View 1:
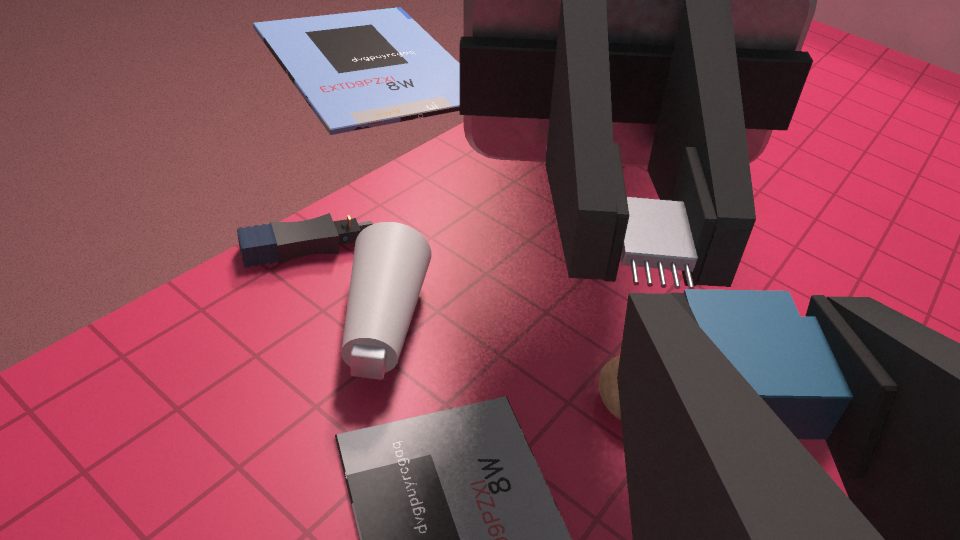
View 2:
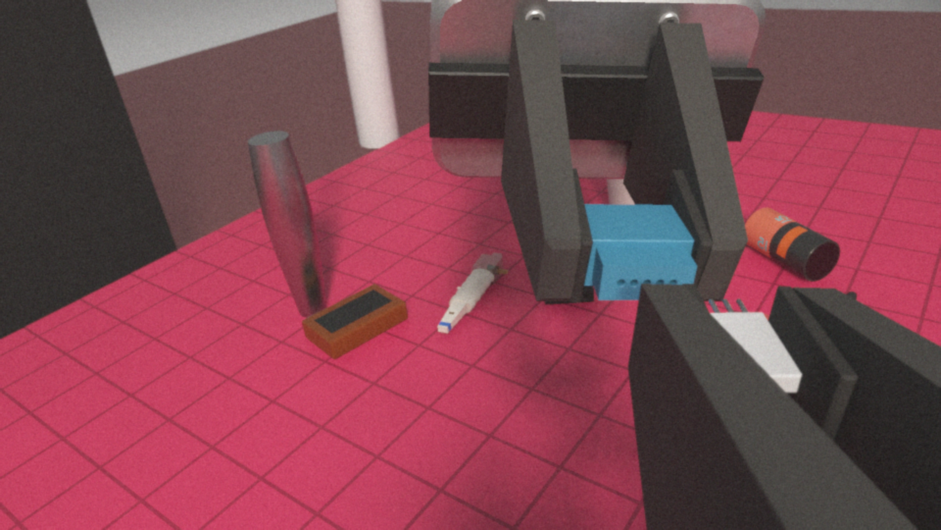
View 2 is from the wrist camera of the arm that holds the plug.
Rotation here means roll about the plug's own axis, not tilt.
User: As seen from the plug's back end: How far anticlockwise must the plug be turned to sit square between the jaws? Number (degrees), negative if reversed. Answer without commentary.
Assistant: -3
